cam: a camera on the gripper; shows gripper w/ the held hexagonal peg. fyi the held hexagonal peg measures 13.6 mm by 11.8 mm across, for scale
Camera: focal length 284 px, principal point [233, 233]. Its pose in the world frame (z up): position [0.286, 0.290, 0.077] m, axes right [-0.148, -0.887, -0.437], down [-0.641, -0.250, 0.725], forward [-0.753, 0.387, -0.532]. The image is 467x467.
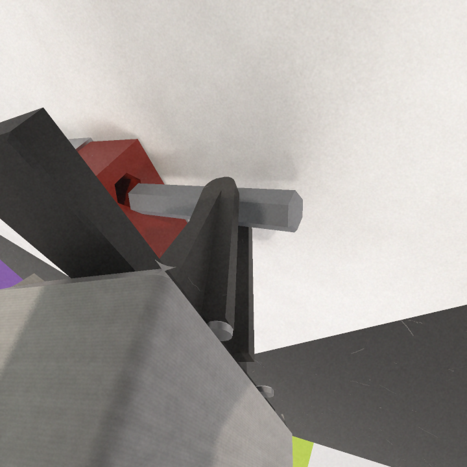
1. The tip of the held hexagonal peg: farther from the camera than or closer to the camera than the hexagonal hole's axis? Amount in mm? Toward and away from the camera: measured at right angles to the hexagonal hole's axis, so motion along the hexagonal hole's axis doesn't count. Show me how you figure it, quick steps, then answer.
Tip at [139, 198], hexagonal hole at [129, 190]
Gap along the axis ≈ 1.9 mm
Pushed straight in, it lands at [136, 198]
Its miss has a component of 7.0 px farther from the camera
Scale that way ≈ 1.9 px/mm
Offset = 7.0 / 1.9 = 3.7 mm
Answer: 3.7 mm farther

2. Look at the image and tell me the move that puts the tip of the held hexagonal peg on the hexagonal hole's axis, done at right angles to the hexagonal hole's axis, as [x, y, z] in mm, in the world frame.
[4.7, 0.8, 0.5]

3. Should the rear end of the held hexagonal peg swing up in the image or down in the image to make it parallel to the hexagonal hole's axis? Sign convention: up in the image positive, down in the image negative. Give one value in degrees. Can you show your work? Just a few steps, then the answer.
Tip at [139, 198]
50 mm back along its center line: [237, 207]
If it were straight, that would be at [235, 208]
The difference has a component of 1.8 px up in the image
At about 2.88 px/mm, that's 1.8 / 2.88 = 0.6 mm
Its rear end leans asin(0.6 / 50) = 1° that way, so its tip points down in the image
Answer: -1

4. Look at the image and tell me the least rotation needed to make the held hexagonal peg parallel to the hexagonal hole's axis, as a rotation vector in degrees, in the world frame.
[-1, 0, 0]

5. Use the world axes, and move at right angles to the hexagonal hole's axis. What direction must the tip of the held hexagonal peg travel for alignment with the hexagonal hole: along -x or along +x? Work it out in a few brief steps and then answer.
Move down in the image ≈ -3.0 mm, along [-0.70, -0.13, 0.70]
Move farther from the camera ≈ -3.7 mm, along [-0.69, -0.13, -0.71]
x: -3.0 × -0.7 + -3.7 × -0.69 = 4.7 mm
Answer: +x

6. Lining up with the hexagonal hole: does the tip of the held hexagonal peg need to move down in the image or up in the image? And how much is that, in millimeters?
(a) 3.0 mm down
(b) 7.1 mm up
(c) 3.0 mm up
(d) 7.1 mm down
c

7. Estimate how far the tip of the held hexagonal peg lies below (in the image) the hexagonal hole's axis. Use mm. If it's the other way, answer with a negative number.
3.0

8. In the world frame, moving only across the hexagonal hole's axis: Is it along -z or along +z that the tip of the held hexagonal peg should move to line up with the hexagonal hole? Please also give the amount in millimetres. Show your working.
Move down in the image ≈ -3.0 mm, along [-0.70, -0.13, 0.70]
Move farther from the camera ≈ -3.7 mm, along [-0.69, -0.13, -0.71]
z: -3.0 × 0.7 + -3.7 × -0.71 = 0.5 mm
Answer: 0.5 mm +z

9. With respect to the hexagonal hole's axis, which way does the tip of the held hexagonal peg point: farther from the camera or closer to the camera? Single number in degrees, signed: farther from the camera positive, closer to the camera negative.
-1

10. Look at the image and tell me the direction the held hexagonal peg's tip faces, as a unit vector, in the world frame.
[-0.18, 0.98, 0.02]

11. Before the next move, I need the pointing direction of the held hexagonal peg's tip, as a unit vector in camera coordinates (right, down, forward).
[-0.85, -0.12, 0.51]

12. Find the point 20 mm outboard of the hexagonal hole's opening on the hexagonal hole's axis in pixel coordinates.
[162, 193]

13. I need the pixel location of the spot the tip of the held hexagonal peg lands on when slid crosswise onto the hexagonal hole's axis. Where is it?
[132, 191]
